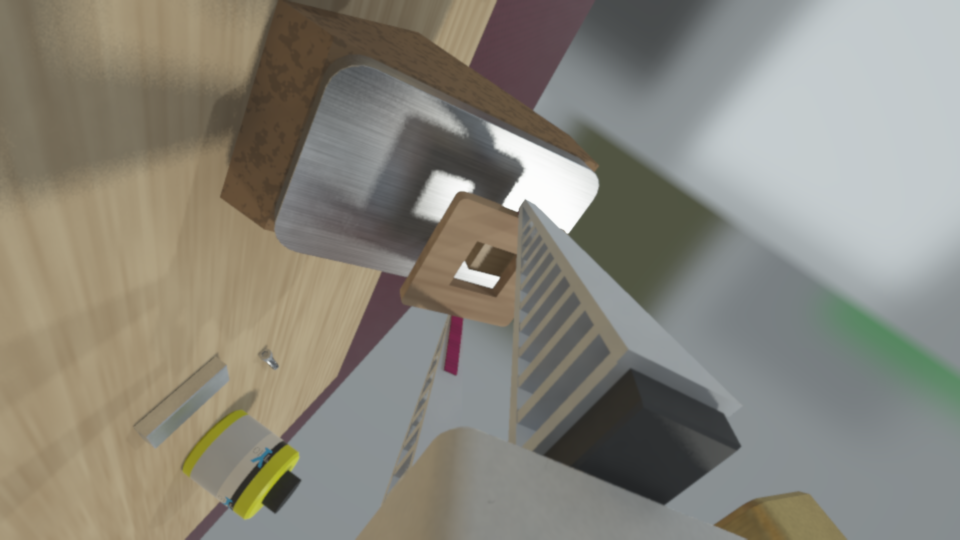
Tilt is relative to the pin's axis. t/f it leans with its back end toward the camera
true
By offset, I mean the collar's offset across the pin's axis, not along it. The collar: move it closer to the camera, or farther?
Farther
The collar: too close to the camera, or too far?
Too close
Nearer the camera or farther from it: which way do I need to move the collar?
Farther from it.
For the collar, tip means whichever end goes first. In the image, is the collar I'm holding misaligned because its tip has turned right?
Yes
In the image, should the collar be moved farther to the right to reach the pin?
Yes
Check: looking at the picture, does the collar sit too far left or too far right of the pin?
Too far left
